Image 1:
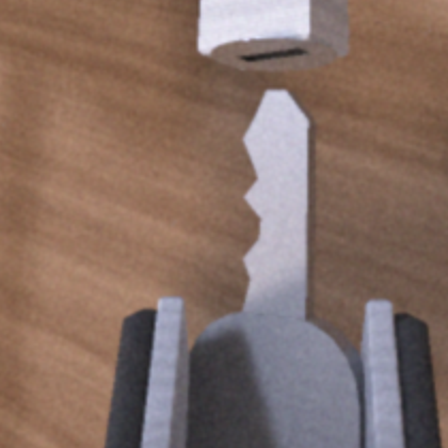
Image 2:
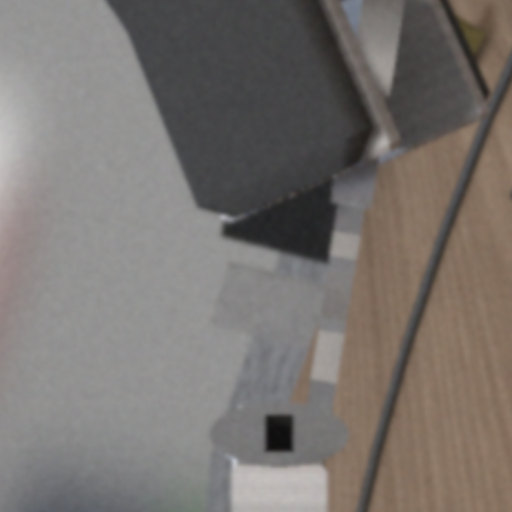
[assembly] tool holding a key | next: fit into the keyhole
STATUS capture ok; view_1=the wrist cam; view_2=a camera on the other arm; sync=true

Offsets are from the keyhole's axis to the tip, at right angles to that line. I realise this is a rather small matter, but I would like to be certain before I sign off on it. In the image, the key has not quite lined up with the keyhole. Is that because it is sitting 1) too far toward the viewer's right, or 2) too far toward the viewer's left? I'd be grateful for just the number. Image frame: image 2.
1
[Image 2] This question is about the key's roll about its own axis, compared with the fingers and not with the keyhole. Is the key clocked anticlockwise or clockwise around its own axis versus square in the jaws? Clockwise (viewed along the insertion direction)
Anticlockwise
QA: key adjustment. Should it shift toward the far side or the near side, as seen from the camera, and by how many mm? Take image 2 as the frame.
Far side, 1.3 mm
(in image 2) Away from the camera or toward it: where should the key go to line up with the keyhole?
Away from it
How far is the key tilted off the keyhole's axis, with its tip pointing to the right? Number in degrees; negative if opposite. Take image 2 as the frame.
-8
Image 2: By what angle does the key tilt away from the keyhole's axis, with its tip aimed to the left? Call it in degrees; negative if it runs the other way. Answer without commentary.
8
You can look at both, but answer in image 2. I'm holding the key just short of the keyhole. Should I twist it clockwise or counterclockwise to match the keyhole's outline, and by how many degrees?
Counterclockwise, 7 degrees.
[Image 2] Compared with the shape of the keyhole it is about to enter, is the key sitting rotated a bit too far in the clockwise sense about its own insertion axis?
Yes
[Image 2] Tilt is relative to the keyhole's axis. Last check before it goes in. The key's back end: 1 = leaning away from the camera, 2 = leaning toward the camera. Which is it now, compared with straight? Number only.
2
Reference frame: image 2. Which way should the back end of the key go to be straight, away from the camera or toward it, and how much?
Away from the camera, 5 degrees.
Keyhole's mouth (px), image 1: (273, 55)
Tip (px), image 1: (280, 91)
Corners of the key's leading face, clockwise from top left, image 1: (266, 90), (285, 90), (294, 92), (275, 92)
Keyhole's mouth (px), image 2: (279, 432)
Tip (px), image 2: (319, 410)
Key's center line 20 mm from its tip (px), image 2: (351, 210)
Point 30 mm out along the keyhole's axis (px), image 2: (279, 124)
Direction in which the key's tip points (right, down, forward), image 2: [-0.14, 0.97, 0.19]
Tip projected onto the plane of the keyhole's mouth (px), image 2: (319, 439)
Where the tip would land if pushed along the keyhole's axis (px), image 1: (281, 64)
